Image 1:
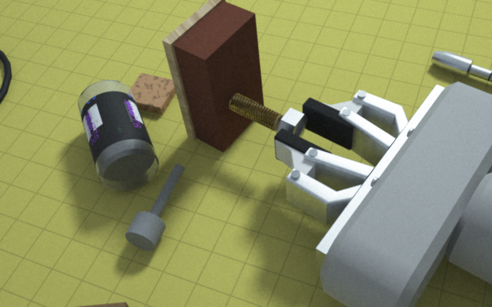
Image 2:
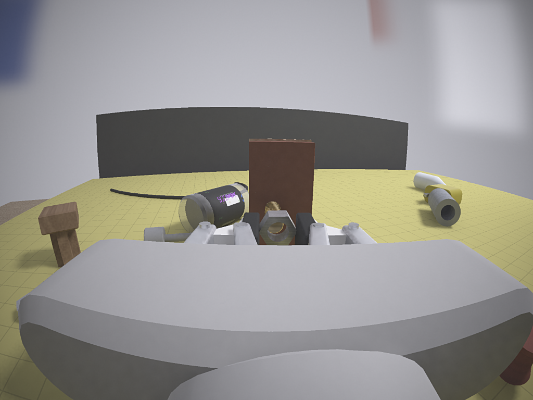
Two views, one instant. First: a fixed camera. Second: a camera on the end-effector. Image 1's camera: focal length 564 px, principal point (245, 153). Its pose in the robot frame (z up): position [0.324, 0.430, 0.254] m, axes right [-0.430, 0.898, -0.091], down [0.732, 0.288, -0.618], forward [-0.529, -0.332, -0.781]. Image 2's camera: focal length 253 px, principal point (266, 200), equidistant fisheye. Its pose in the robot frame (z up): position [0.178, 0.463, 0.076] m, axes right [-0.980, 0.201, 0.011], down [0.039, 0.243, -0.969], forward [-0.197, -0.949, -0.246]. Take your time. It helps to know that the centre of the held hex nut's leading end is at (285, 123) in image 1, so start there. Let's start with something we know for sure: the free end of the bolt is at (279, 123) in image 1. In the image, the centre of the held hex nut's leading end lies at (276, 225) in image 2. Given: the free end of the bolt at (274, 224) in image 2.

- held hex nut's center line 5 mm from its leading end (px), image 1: (293, 127)
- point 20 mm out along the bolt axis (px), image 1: (311, 139)
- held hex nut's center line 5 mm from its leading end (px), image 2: (277, 229)
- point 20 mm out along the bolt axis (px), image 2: (275, 240)
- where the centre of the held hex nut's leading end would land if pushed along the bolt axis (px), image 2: (276, 223)
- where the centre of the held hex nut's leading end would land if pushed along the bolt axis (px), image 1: (280, 121)

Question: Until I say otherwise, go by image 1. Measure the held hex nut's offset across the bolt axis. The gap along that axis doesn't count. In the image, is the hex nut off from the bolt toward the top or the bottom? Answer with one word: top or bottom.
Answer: top

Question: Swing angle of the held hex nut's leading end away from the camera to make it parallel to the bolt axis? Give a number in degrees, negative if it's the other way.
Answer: +5
